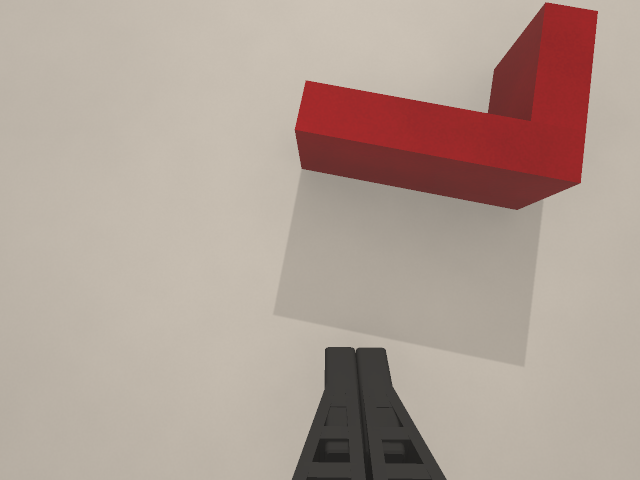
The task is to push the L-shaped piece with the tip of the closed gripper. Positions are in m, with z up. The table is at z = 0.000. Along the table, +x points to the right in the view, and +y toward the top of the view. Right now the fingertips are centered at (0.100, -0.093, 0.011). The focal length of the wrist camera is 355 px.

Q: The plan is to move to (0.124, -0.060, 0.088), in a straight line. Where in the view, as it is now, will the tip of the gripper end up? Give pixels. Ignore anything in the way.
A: (615, 200)

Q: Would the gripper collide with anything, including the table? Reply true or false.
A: false
